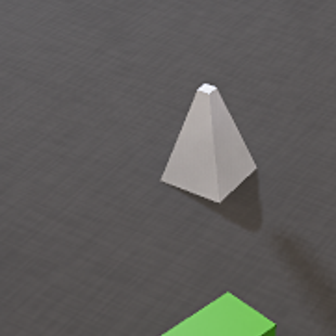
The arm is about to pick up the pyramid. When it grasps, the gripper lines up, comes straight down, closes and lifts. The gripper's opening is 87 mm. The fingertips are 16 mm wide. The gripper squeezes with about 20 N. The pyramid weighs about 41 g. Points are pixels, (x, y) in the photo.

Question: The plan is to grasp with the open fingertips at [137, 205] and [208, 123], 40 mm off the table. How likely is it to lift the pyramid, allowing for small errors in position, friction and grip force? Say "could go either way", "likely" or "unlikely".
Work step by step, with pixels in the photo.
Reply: Way in: a finger hits the pyramid at [197, 90].
Answer: unlikely
